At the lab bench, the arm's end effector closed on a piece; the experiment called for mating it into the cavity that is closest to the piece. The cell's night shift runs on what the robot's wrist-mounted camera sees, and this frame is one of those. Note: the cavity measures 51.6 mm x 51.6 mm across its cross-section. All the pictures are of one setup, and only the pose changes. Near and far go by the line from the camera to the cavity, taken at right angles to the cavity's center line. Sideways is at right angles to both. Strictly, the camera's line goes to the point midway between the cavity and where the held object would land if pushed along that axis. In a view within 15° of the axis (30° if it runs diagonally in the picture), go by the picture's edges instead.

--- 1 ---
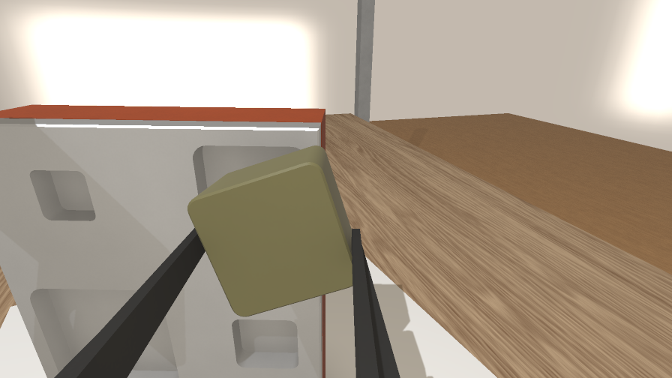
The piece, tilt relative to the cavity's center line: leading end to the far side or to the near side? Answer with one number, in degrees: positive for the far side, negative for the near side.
7

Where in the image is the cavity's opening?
(253, 199)

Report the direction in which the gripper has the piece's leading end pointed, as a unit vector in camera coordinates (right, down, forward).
[0.00, -0.26, 0.96]

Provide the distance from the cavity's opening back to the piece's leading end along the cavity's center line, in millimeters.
9.7 mm

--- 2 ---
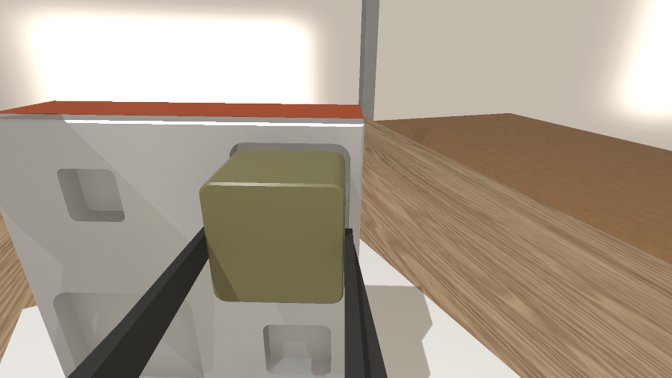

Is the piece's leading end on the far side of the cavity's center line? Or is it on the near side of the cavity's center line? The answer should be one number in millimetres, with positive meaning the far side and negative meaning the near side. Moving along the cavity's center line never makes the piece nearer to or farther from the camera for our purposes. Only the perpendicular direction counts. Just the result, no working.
0.0

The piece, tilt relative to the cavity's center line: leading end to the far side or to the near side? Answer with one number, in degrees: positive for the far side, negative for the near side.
0

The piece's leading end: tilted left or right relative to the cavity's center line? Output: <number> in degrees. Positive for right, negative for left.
0

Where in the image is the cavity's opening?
(291, 199)

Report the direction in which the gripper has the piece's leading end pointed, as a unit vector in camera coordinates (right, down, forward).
[0.02, -0.38, 0.93]

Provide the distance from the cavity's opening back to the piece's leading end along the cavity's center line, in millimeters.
2.6 mm

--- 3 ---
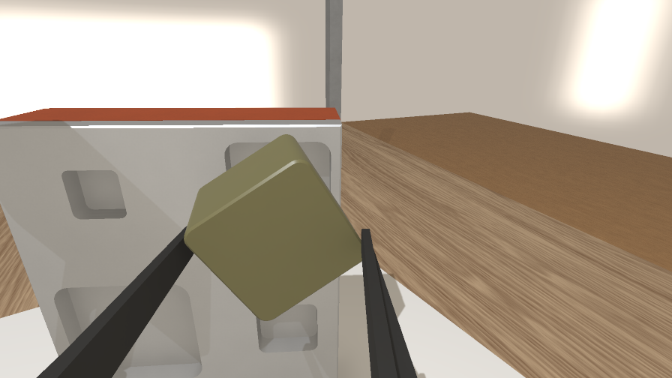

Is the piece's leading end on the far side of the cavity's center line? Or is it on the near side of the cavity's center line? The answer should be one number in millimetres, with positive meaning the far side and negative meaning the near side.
-4.5

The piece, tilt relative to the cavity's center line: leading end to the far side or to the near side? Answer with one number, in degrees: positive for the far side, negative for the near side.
3

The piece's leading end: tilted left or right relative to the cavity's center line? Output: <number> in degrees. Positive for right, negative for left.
-9

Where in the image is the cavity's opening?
(280, 191)

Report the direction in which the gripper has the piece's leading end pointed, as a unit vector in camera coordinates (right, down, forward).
[-0.24, -0.36, 0.90]

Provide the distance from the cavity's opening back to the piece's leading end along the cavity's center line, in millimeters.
25.3 mm

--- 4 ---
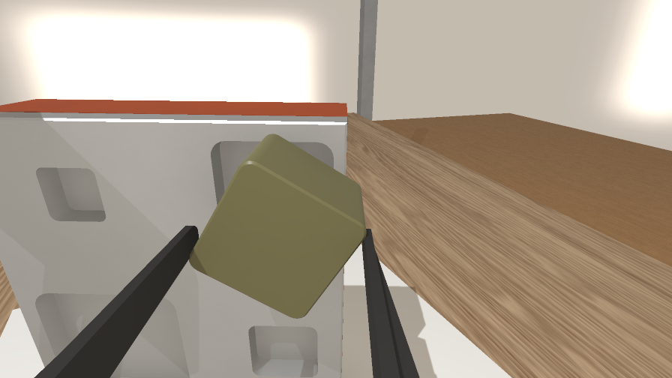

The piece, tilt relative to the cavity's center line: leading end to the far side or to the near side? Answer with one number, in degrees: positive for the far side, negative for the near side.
0

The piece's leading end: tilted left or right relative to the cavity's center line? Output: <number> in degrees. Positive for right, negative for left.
0

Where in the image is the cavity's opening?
(274, 198)

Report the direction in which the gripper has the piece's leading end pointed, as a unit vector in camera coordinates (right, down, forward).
[0.02, -0.37, 0.93]

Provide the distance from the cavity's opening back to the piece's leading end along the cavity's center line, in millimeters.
0.3 mm

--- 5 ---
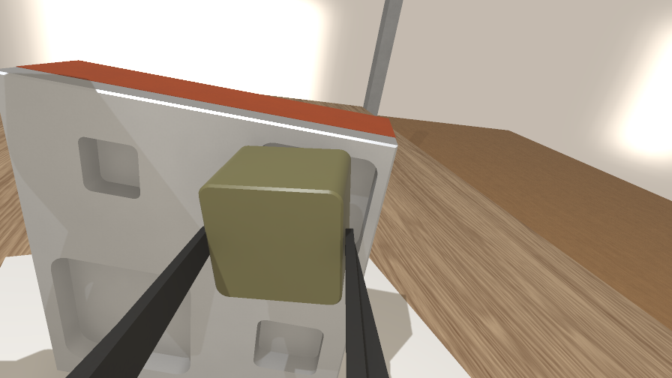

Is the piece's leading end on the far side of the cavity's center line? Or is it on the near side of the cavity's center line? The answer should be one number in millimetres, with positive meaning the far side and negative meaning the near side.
-2.5

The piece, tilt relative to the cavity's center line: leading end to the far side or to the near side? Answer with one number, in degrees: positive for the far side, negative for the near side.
-3

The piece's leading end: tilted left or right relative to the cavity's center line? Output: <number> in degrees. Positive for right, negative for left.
2

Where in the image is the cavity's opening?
(311, 205)

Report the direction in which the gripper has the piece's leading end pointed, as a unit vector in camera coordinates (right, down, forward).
[0.10, -0.44, 0.89]

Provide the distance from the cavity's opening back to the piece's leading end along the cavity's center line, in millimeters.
2.1 mm

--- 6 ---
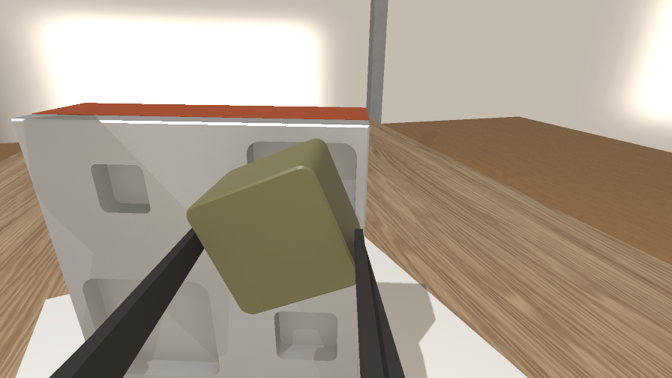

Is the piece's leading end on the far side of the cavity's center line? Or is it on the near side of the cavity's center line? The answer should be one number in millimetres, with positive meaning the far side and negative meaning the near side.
-2.0

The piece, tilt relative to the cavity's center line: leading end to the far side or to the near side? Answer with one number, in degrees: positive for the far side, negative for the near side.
0

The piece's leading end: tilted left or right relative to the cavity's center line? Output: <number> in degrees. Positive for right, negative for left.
2

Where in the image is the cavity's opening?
(302, 194)

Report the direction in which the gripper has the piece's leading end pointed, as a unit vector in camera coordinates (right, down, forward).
[0.07, -0.36, 0.93]

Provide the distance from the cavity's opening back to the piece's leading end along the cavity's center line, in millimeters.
16.6 mm
